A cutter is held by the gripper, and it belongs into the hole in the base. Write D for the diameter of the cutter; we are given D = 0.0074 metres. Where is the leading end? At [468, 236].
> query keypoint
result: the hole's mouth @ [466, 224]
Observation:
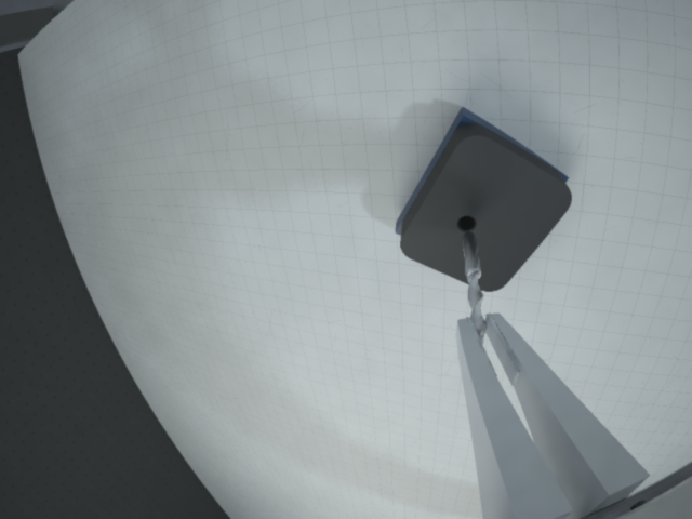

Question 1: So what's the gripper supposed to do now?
Swing the cutter's rear end 3° farther from the camera, pivoting on its leading end. Then slide it straight in.

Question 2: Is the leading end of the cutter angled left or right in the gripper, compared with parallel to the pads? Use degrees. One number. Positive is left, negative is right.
-17

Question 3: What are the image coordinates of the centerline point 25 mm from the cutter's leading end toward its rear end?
[472, 263]

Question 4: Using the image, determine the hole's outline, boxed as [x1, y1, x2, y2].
[458, 216, 475, 231]

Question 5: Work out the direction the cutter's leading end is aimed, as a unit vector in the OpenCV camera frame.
[0.20, -0.56, 0.80]

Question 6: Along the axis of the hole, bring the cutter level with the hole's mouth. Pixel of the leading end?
[466, 224]
